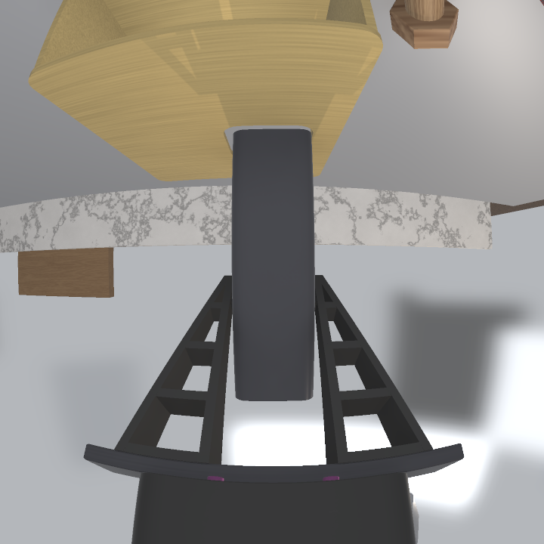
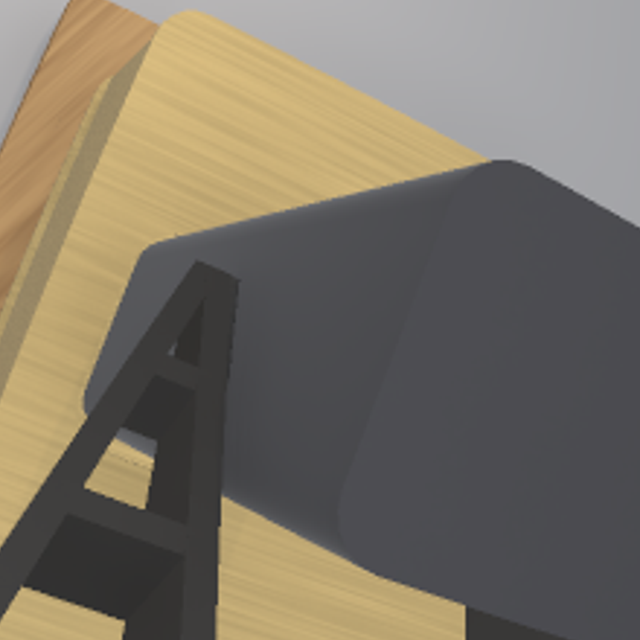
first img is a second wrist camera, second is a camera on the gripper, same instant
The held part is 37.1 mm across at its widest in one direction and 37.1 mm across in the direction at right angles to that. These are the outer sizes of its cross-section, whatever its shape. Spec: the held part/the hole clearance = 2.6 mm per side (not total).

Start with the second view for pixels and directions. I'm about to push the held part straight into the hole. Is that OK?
Yes. It's lined up and straight, so slide it straight in.
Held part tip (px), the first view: (272, 144)
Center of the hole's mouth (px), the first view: (268, 143)
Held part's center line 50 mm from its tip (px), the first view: (273, 240)
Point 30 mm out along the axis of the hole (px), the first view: (268, 199)
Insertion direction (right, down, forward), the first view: [0.00, -1.00, -0.02]
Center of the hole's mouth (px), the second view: (209, 370)
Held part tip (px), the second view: (201, 362)
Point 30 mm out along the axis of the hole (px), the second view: (259, 379)
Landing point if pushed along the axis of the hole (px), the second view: (201, 362)
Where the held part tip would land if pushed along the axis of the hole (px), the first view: (272, 143)
